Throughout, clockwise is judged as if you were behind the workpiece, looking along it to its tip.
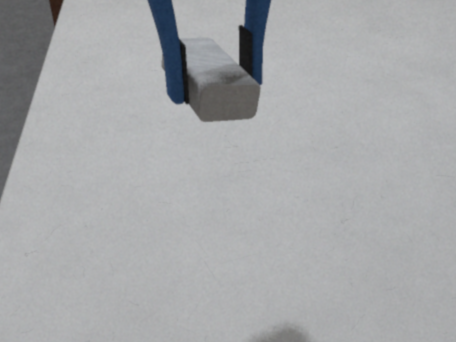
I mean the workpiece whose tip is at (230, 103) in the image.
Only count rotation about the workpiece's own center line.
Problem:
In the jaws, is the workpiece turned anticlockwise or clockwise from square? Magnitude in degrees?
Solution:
Anticlockwise, 10°
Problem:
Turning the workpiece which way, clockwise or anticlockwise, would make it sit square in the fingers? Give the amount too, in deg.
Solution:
Clockwise, 10°
